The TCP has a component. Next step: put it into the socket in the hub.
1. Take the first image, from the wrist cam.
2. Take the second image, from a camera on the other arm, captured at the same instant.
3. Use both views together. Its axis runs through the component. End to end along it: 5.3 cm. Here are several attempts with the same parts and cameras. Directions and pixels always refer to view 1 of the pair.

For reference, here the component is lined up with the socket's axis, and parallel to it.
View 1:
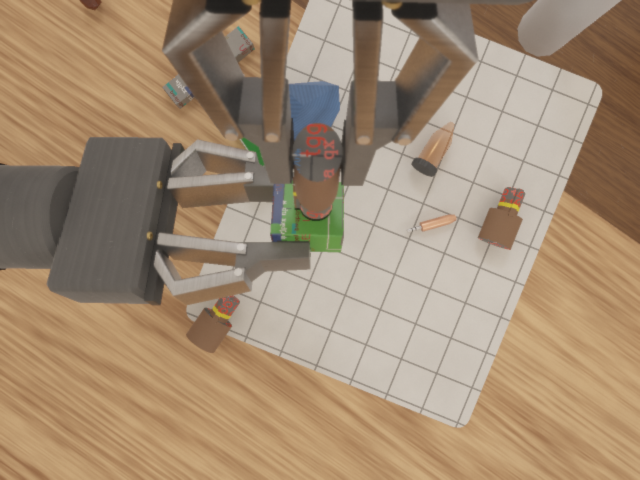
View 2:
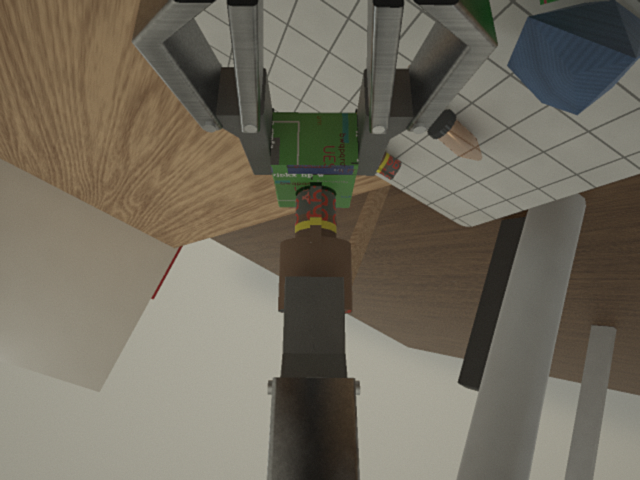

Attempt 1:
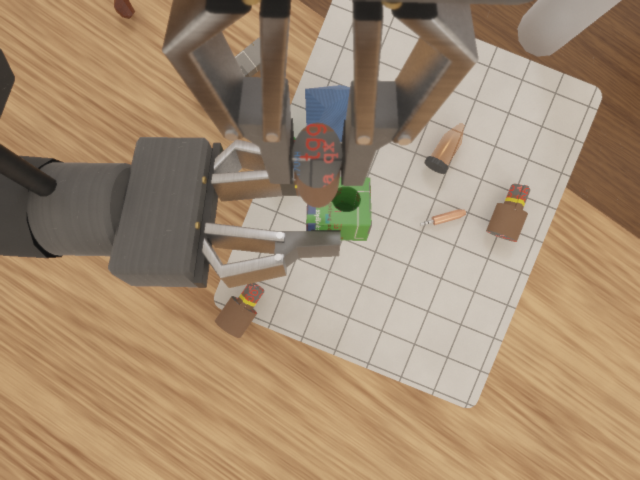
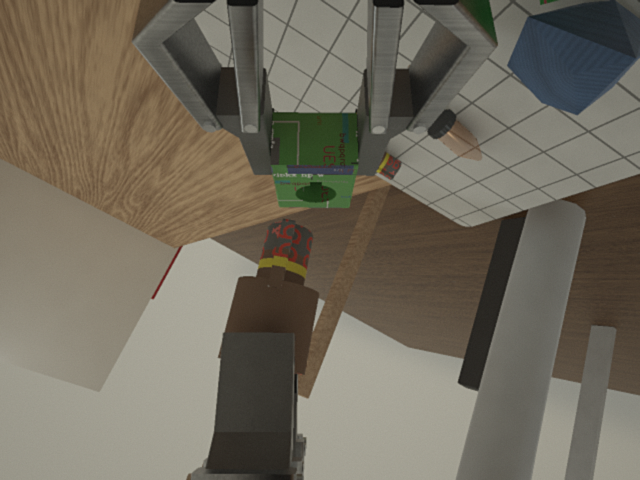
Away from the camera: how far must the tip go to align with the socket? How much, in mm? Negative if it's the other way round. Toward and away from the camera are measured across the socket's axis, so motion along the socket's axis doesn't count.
+11.5
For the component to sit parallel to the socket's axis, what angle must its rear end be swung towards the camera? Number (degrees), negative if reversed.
-10
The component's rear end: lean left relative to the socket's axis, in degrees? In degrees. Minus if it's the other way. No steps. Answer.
0

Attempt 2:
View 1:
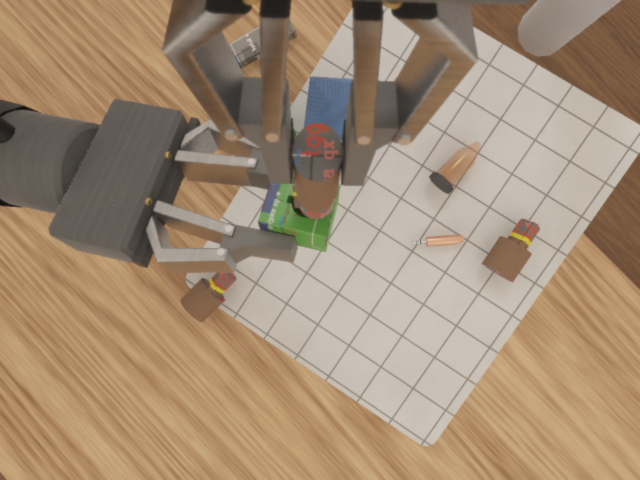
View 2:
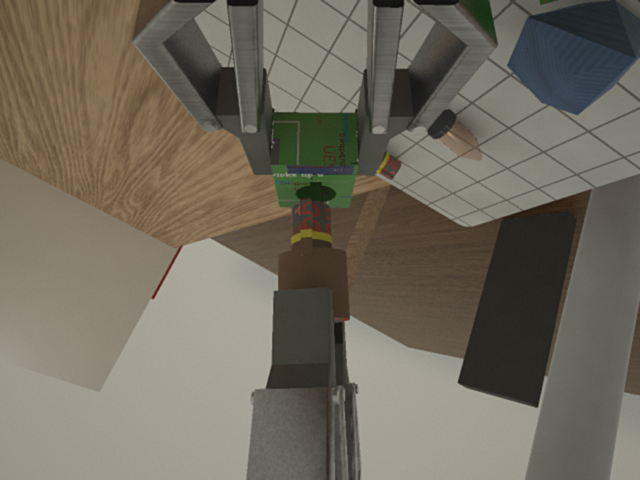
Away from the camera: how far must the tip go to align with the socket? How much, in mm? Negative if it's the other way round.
+3.6
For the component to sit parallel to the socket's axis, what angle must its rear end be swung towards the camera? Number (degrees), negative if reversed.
+2
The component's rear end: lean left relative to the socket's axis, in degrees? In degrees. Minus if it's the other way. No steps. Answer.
0
